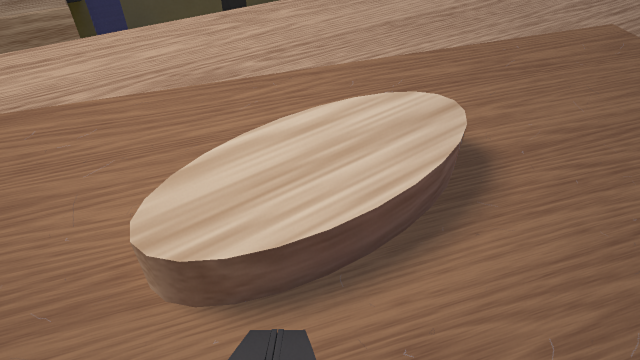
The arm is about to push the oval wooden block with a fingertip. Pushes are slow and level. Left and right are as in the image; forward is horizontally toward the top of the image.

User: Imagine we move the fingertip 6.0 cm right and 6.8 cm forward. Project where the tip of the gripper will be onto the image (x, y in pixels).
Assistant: [431, 185]

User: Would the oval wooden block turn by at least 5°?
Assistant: No
